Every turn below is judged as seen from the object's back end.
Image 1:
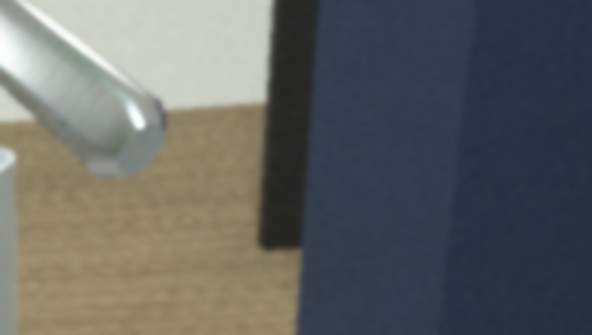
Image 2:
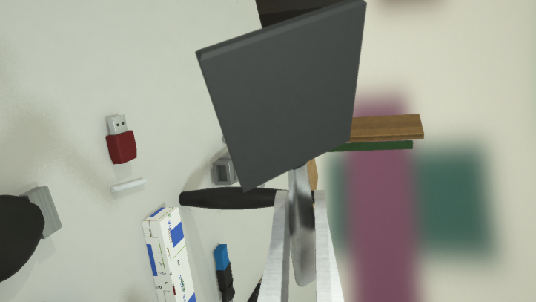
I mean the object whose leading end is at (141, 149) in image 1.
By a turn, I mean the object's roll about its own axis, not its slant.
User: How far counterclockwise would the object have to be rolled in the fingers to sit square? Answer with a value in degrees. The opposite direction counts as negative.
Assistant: -30
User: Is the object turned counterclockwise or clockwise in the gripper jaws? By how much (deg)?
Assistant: counterclockwise, 30 degrees
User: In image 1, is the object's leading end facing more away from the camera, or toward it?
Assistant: toward
